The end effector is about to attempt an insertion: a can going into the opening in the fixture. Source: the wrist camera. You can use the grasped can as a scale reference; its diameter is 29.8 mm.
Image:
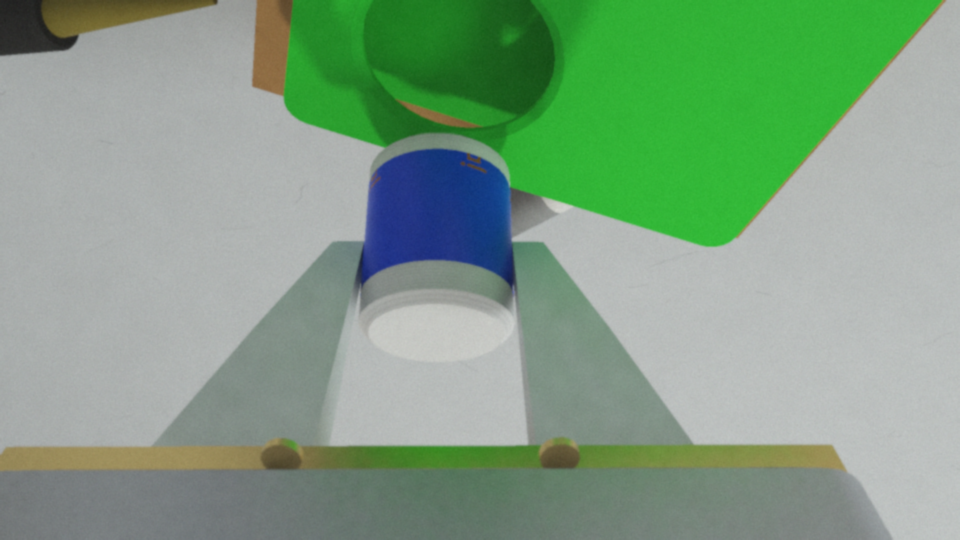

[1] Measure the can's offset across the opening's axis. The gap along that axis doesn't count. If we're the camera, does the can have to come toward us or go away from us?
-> toward us

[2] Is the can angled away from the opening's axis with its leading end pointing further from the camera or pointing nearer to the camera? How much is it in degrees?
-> 7° nearer

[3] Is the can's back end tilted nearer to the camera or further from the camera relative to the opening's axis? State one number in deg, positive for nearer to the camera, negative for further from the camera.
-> -7

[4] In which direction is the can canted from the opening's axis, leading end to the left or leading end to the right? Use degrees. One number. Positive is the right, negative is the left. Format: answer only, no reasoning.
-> -10

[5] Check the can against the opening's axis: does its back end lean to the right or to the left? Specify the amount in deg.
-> 10° right
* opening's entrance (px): (456, 59)
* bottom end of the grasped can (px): (439, 171)
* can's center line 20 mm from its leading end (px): (438, 250)
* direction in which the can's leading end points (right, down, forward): [-0.01, -0.87, 0.50]

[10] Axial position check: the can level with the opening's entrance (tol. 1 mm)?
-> no
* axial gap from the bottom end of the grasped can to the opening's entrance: 9.7 mm
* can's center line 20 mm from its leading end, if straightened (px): (422, 240)
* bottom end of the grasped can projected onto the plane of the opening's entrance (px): (447, 141)
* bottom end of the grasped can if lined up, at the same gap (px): (448, 89)
